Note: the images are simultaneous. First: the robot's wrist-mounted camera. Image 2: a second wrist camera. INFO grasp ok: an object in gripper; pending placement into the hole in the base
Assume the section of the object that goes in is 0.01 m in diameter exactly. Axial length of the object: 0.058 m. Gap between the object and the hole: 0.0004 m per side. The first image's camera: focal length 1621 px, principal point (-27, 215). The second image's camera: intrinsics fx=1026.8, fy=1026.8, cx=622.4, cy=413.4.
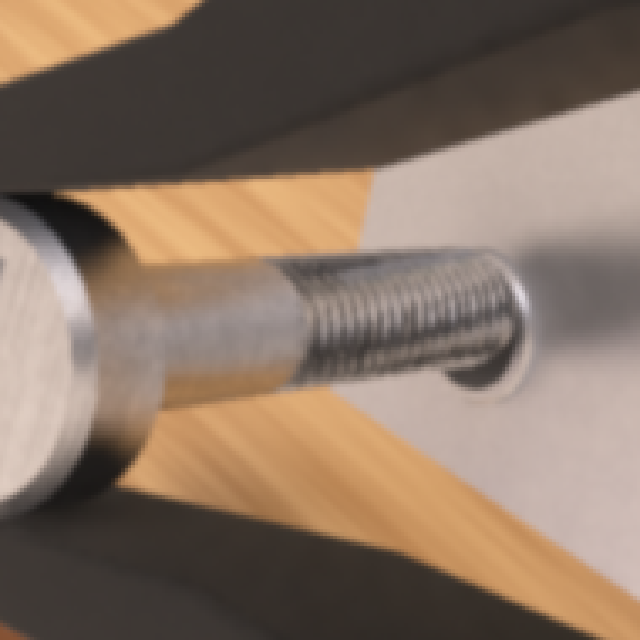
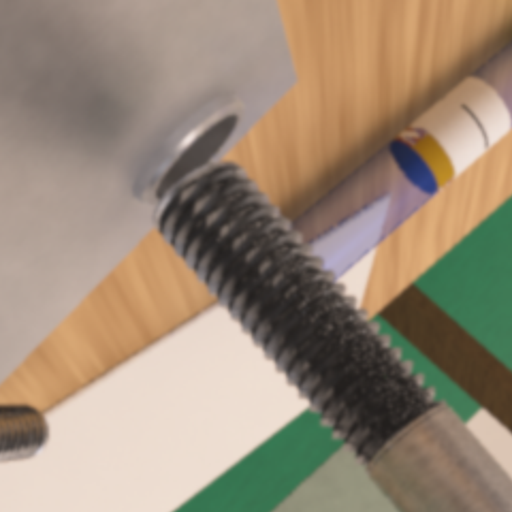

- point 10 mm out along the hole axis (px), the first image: (377, 335)
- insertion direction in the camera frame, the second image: [-0.71, -0.67, -0.24]
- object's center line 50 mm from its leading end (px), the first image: (52, 347)
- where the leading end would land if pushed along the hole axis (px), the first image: (487, 303)
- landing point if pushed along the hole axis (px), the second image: (174, 175)
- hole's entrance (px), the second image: (197, 156)
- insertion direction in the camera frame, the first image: [0.89, -0.04, 0.46]
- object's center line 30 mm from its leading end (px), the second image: (407, 439)
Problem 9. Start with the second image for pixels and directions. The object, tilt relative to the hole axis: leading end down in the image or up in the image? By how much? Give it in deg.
up, 7°
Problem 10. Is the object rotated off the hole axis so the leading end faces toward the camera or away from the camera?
away
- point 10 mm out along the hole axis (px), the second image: (281, 232)
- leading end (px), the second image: (196, 195)
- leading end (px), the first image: (463, 305)
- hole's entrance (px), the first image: (469, 326)
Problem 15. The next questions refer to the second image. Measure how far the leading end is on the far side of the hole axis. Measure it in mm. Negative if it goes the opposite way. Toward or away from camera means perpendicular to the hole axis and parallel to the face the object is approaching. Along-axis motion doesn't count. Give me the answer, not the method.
-1.3
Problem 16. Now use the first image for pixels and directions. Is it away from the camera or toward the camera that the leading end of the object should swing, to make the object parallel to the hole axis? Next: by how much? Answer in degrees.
toward, 17°
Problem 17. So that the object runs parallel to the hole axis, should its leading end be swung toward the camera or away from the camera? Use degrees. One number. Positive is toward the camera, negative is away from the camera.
17
